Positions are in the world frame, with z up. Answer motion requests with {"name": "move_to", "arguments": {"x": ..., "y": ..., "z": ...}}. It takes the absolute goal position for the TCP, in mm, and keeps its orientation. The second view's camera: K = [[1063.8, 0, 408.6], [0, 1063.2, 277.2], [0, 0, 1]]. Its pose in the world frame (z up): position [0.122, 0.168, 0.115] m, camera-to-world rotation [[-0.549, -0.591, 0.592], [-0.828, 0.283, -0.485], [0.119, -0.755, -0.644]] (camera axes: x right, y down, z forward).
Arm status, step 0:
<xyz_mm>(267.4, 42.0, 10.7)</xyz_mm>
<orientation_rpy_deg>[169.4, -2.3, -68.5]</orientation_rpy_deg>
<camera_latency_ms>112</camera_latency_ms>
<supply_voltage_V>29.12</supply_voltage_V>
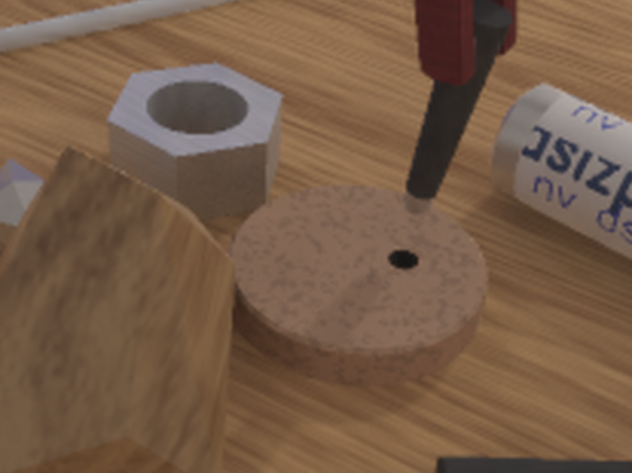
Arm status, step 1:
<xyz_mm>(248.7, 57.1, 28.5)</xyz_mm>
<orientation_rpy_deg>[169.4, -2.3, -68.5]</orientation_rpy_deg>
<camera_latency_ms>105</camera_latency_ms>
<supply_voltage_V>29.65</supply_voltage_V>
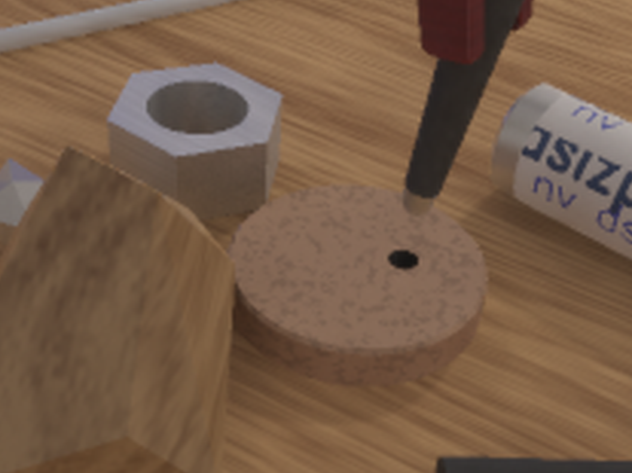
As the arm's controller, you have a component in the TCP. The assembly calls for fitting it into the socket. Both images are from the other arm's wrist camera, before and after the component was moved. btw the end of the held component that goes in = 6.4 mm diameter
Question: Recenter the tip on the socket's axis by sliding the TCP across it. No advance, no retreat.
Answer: {"name": "move_to", "arguments": {"x": 264.1, "y": 45.6, "z": 28.5}}
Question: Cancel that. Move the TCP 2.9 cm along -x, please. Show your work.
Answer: Now at (248.7, 57.1, 28.5)
Move by (-29.0, 0.0, 0.0)
x: 248.7 - 29.0 = 219.7
y: 57.1 + 0.0 = 57.1
z: 28.5 + 0.0 = 28.5
=> {"name": "move_to", "arguments": {"x": 219.7, "y": 57.1, "z": 28.5}}
